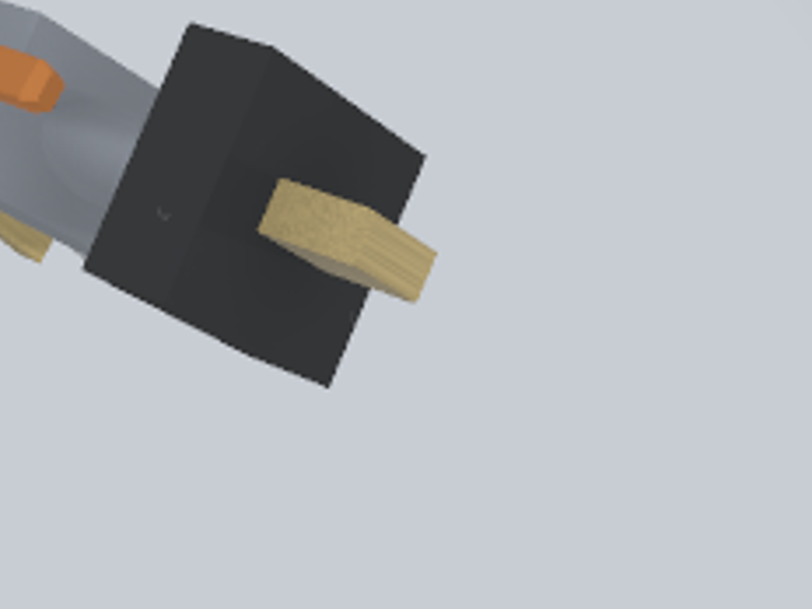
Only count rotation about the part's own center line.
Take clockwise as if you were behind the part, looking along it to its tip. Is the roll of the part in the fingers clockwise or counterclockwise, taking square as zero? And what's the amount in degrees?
7.4 degrees clockwise

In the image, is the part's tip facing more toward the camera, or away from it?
Toward
